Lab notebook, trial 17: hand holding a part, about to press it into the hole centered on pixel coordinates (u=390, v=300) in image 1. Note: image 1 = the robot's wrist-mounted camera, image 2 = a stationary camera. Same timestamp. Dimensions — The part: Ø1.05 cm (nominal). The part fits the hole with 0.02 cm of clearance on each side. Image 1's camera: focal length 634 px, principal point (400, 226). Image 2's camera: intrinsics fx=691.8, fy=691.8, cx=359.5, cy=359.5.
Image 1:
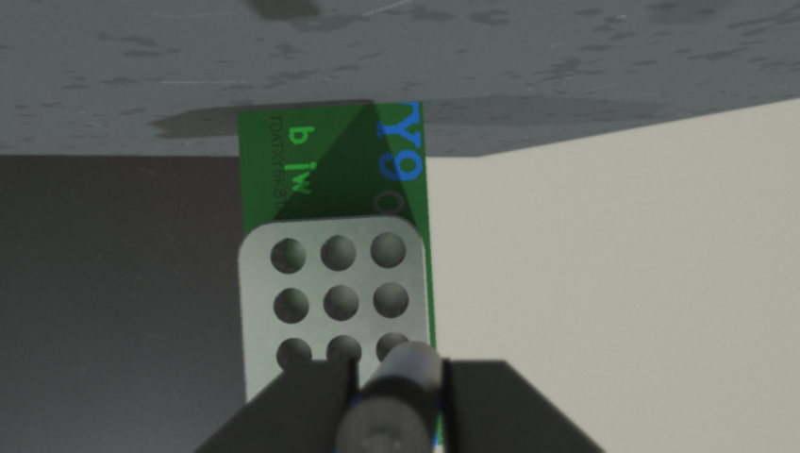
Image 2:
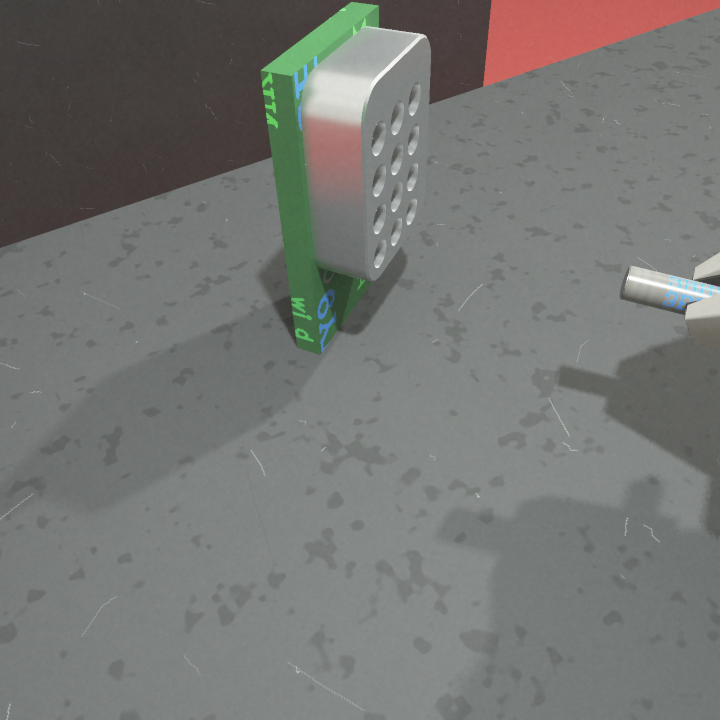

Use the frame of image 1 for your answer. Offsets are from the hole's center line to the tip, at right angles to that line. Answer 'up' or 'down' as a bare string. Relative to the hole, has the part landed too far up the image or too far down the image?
down
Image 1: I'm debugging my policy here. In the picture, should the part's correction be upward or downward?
Upward
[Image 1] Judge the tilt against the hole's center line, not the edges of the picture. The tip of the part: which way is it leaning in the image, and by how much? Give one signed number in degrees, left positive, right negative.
-5.4°
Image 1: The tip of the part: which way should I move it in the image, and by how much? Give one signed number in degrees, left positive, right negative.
5.4°
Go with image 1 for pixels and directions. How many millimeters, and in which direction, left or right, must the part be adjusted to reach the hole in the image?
5 mm, left
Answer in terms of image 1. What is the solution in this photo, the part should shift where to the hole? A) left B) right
A
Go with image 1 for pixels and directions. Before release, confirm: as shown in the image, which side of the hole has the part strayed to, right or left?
Right
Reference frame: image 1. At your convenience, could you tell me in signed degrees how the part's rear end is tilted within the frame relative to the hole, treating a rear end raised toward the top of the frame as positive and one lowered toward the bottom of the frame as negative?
+3.8°
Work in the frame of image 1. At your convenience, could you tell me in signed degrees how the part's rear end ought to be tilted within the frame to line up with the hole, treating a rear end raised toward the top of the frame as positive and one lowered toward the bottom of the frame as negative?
-3.8°
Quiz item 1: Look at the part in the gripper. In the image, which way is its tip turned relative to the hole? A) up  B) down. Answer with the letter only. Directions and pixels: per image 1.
B
